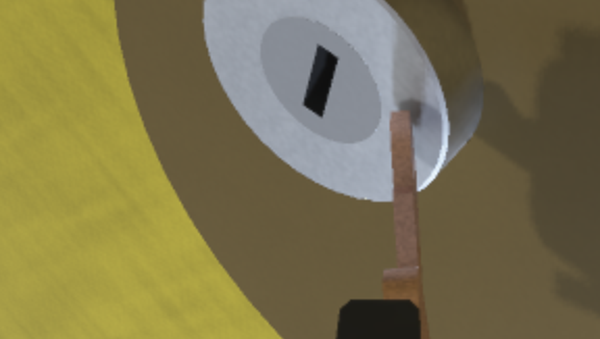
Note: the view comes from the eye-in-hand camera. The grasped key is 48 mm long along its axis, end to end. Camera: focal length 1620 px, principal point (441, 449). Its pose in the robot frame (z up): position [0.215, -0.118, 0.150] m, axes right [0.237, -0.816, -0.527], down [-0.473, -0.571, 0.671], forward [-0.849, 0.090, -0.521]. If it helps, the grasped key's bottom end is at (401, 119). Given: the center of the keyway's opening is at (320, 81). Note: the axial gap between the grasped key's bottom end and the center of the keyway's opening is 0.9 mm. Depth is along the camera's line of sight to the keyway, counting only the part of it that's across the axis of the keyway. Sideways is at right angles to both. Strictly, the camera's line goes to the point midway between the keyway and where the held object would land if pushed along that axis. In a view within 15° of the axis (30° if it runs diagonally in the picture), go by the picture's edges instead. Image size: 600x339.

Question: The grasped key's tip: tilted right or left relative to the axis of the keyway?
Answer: Left

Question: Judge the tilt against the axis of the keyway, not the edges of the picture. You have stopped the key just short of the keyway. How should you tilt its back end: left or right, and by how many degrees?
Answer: Left, 33°

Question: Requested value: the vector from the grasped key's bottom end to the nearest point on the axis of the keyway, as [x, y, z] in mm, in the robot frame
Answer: [-3.2, 9.5, 0.0]

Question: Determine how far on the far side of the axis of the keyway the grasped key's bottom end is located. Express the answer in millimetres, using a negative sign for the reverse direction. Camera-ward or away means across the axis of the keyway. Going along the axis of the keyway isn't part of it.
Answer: -6.0

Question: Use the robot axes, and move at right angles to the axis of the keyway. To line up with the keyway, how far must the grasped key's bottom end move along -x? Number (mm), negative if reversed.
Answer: 3.2

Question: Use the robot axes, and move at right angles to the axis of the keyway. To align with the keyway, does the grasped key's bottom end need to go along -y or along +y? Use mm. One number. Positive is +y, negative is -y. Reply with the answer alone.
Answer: 9.5

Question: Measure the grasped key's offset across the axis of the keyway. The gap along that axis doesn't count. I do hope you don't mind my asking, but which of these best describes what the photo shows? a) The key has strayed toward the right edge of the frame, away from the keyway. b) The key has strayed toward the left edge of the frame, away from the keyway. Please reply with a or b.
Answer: a

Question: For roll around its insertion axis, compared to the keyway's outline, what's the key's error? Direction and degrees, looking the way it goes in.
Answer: Counterclockwise 18°

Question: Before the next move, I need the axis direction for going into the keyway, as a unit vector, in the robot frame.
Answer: [0.00, 0.00, -1.00]
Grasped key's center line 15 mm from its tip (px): (407, 246)
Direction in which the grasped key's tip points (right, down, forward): [-0.05, -0.87, 0.48]
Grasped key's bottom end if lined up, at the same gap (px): (315, 86)
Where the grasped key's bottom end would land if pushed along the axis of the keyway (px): (406, 114)
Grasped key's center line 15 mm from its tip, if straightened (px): (312, 212)
